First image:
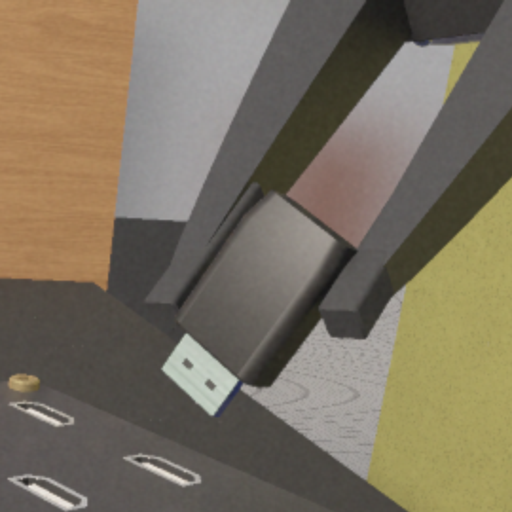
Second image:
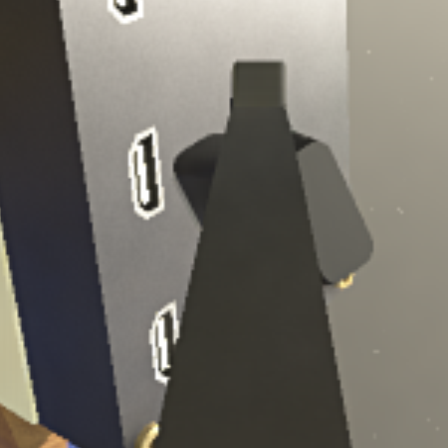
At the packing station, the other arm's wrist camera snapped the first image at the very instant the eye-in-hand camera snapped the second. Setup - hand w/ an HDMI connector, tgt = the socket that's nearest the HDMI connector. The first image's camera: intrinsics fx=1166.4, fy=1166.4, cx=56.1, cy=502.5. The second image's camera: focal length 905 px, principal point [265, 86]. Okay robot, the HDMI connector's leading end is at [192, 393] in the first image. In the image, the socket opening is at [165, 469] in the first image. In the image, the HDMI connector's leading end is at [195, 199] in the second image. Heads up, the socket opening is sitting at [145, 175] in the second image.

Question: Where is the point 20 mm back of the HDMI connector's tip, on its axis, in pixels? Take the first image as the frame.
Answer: [256, 304]

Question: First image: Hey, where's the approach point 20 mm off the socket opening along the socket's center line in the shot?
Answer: [179, 365]

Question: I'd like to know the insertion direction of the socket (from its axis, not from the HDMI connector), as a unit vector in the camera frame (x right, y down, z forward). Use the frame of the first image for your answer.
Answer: [-0.09, 0.93, 0.36]

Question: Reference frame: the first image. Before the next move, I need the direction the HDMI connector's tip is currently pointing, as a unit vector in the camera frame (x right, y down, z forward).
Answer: [-0.52, 0.75, 0.40]

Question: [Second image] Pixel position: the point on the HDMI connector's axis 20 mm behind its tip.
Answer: [258, 205]

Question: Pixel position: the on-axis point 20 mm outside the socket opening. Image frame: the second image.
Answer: [233, 205]

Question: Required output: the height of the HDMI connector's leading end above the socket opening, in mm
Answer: 14.6

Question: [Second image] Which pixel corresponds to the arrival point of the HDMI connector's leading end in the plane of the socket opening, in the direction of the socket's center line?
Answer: [132, 177]

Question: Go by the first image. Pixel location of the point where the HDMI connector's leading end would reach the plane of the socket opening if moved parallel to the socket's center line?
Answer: [181, 468]

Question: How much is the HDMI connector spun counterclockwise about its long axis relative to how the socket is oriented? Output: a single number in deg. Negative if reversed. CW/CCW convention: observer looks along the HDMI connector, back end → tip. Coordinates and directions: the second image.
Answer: 8.9

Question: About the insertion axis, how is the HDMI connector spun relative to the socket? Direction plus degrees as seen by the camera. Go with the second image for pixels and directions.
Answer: CCW 8.9°

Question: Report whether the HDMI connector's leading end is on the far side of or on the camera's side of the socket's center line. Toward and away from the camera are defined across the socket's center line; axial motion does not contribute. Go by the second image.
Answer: camera's side

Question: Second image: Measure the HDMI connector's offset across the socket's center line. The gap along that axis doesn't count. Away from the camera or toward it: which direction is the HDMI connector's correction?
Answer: Away from the camera.

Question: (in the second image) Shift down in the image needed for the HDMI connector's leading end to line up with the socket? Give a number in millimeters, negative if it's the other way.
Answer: -1.0

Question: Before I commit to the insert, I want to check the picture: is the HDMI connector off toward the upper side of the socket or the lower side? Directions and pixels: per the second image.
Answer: It's off toward the lower side in the picture.

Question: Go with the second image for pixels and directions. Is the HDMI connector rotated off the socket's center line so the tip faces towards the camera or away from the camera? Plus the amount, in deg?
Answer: 26.0 degrees away

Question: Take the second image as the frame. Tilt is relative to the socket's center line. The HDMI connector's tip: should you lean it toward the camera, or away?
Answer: toward

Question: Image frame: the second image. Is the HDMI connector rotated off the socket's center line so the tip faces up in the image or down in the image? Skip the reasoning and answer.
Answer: down

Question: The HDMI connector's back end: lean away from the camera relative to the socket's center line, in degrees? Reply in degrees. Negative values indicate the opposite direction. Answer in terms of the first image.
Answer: -2.4
